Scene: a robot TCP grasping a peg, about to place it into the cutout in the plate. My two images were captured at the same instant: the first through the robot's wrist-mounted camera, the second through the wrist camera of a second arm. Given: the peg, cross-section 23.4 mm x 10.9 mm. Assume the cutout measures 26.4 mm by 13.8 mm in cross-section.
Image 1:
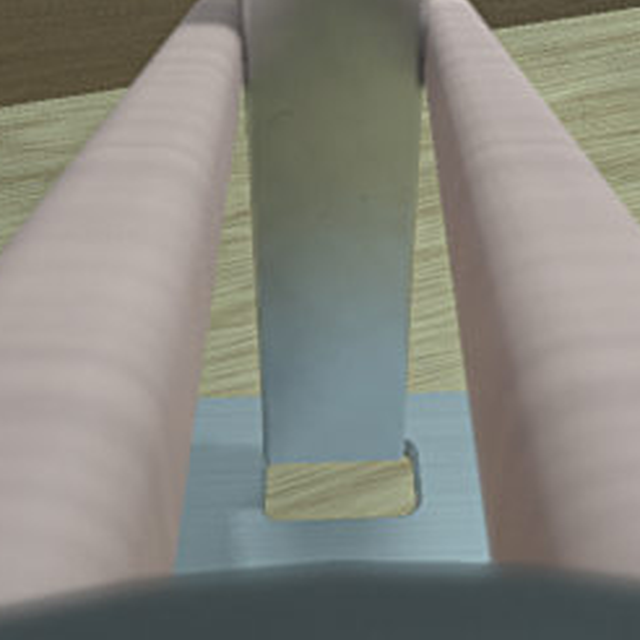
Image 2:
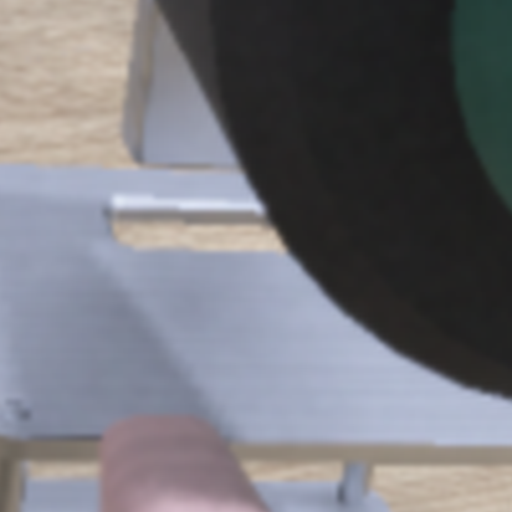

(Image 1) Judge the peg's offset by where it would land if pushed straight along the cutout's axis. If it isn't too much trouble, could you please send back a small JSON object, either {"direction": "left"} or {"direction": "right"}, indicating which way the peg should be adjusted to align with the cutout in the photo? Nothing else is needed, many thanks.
{"direction": "right"}
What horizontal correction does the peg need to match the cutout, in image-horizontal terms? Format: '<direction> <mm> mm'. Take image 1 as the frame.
right 1 mm
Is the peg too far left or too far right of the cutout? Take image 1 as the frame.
left
